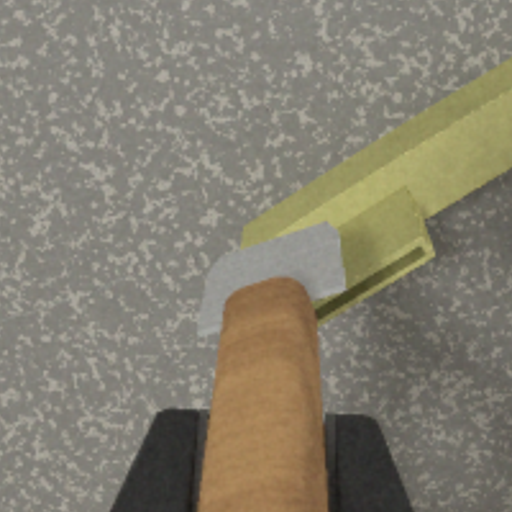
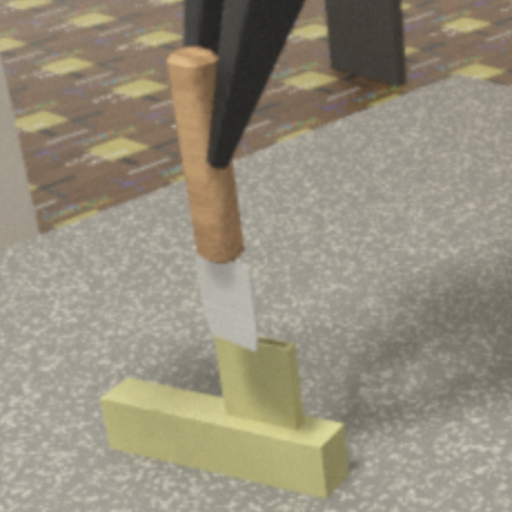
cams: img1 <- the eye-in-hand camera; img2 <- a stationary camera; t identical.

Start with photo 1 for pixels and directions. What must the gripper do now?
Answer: Roll the grasped putty knife 15° counterclockwise, as seen from its rear end. Move the grasped putty knife 19.6 mm right and 17.2 mm farther from the camera. Then slide it straight in.

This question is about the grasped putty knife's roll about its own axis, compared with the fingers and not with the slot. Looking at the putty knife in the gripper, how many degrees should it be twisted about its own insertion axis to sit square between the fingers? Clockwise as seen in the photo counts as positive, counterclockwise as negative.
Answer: 22°

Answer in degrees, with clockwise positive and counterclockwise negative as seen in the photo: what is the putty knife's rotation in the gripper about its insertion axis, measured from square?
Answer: -22°
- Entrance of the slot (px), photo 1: (368, 283)
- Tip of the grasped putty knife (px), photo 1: (273, 240)
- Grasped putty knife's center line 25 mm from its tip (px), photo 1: (271, 292)
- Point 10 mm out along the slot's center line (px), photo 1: (372, 302)
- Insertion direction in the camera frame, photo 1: [-0.01, -0.55, 0.83]
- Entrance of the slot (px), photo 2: (254, 338)
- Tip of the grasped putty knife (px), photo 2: (233, 342)
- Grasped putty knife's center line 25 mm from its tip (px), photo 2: (224, 277)
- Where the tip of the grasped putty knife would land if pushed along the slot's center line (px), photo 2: (238, 372)
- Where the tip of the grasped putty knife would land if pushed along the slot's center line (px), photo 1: (274, 218)
